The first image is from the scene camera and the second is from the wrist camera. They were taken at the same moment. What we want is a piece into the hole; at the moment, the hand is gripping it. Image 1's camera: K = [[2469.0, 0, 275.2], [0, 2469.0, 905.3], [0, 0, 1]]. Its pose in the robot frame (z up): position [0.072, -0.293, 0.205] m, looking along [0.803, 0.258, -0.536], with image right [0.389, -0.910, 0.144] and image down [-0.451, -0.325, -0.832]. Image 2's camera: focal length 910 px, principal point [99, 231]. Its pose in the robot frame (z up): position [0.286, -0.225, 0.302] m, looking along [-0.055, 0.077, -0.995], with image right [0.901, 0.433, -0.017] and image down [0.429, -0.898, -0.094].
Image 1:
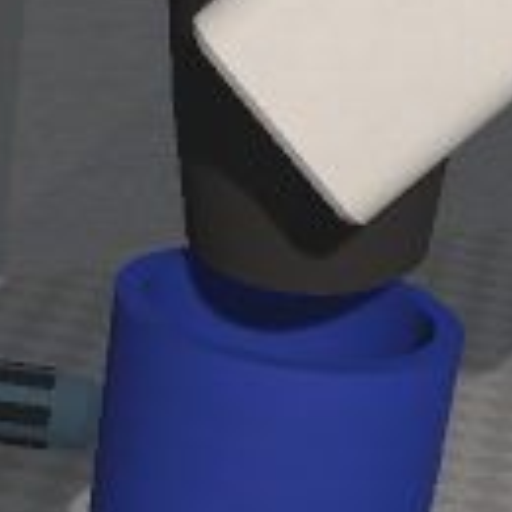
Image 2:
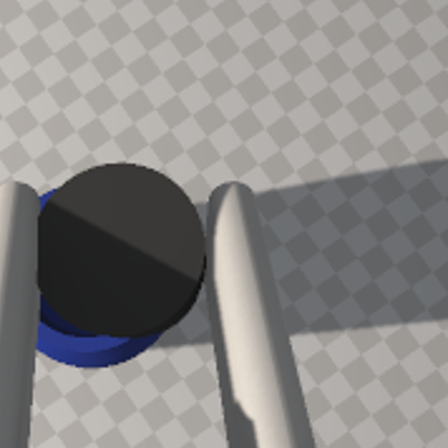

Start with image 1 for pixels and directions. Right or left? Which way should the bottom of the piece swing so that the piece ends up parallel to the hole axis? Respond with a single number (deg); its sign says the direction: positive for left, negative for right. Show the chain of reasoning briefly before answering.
Bottom at [307, 234]
10 mm back along its center line: [313, 132]
If it were straight, that would be at [324, 127]
The difference has a component of 9.3 px left
At about 10.99 px/mm, that's 9.3 / 10.99 = 0.8 mm
Its tail end leans asin(0.8 / 10) = 5° that way, so its bottom points right
Answer: 5
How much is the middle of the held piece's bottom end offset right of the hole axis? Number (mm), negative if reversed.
0.5
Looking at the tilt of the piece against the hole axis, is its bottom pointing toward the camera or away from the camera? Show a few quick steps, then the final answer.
If it were straight, the piece would be seen about 73° from end-on
It's seen about 63° from end-on
Its tail end leans 73 - 63 = 10° toward the camera, so its bottom points away from the camera
Answer: away
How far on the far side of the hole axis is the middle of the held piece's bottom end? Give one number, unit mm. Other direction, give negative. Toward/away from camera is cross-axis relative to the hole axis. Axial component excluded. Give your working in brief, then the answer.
Bottom at [307, 234], hole at [290, 306]
Gap along the axis ≈ 3.5 mm
Pushed straight in, it lands at [302, 270]
Its miss has a component of 36.9 px away from the camera
Scale that way ≈ 3.54 px/mm
Offset = 36.9 / 3.54 = 10.4 mm
Answer: 10.4
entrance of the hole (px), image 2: [85, 266]
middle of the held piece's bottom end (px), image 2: [140, 274]
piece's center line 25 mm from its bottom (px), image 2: [118, 250]
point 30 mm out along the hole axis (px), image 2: [79, 256]
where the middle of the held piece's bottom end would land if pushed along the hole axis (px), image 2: [140, 275]
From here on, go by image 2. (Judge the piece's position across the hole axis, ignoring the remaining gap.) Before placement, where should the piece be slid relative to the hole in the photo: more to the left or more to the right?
It should be slid more to the left.
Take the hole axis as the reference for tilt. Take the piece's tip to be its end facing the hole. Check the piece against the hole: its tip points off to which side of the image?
Right
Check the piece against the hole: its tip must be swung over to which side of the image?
Left
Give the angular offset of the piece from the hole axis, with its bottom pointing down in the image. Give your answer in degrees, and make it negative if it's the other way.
6
